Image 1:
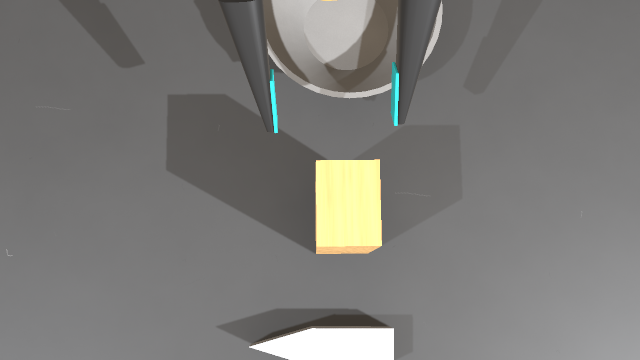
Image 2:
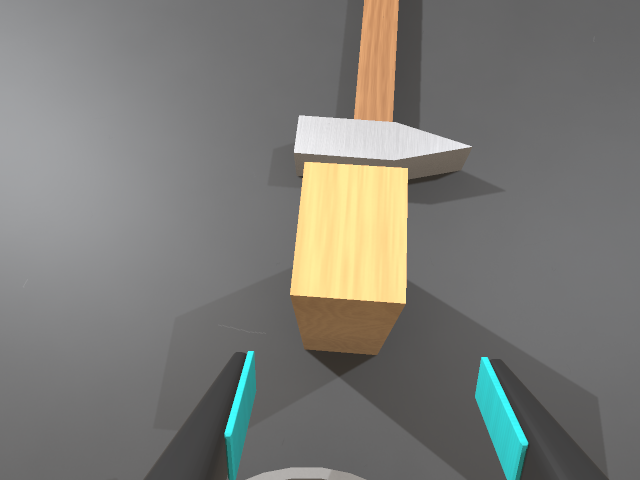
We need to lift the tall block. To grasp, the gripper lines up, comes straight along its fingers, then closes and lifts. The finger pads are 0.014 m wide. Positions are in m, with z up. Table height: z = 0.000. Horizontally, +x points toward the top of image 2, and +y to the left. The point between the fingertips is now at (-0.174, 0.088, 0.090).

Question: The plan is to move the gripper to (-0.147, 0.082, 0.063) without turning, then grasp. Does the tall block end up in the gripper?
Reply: Yes

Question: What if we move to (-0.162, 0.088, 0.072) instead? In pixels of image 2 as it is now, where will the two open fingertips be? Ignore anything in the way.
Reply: (265, 339) and (457, 344)

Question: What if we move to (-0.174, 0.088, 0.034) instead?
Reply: (275, 389) and (436, 394)

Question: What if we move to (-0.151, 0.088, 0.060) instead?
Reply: (270, 314) and (445, 319)

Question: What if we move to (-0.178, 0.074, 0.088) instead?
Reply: (305, 384) and (527, 390)

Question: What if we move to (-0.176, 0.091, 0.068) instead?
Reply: (255, 384) and (449, 390)

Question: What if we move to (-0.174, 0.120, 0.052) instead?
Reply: (179, 385) and (353, 390)

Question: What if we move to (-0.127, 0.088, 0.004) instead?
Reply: (285, 294) and (414, 297)
